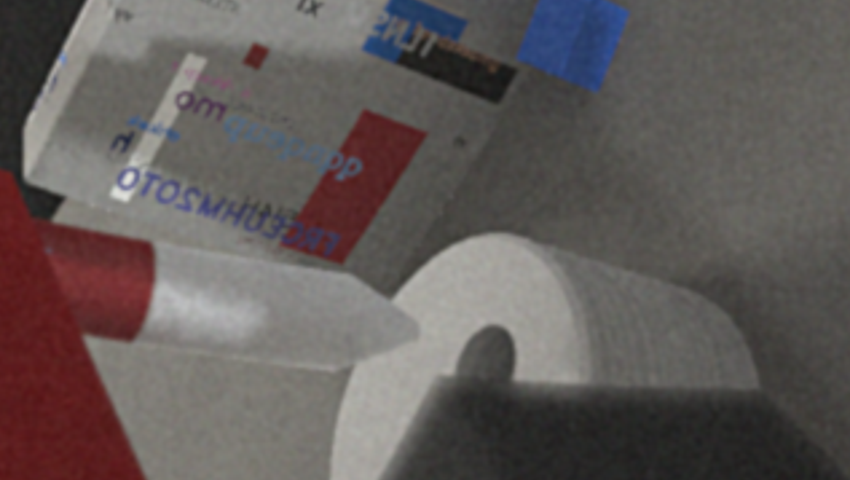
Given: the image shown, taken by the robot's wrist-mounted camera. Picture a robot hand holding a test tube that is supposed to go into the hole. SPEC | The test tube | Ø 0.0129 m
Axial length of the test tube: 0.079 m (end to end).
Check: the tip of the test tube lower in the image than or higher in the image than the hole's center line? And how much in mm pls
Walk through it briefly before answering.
Tip at [413, 331], hole at [483, 370]
Gap along the axis ≈ 15.2 mm
Pushed straight in, it lands at [495, 352]
Its miss has a component of 19.8 px toward the top of the picture
Scale that way ≈ 7.11 px/mm
Offset = 19.8 / 7.11 = 2.8 mm
Answer: 2.8 mm higher

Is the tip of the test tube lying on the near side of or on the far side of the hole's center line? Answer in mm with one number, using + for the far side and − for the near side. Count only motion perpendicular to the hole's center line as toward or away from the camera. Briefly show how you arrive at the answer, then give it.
Tip at [413, 331], hole at [483, 370]
Gap along the axis ≈ 15.2 mm
Pushed straight in, it lands at [495, 352]
Its miss has a component of 5.6 px to the near side
Scale that way ≈ 4.35 px/mm
Offset = 5.6 / 4.35 = 1.3 mm
Answer: -1.3

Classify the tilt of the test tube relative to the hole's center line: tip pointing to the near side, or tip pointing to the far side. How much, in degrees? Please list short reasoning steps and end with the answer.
If it were straight, the test tube would be seen about 54° from end-on
It's seen about 58° from end-on
Its tail end leans 58 - 54 = 4° to the far side, so its tip points to the near side
Answer: 4° to the near side

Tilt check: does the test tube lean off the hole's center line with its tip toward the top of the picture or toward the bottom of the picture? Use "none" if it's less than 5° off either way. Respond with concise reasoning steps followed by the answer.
Tip at [413, 331]
30 mm back along its center line: [210, 303]
If it were straight, that would be at [223, 277]
The difference has a component of 29.2 px toward the bottom of the picture
At about 8.04 px/mm, that's 29.2 / 8.04 = 3.6 mm
Its tail end leans asin(3.6 / 30) = 7° that way, so its tip points toward the top of the picture
Answer: up
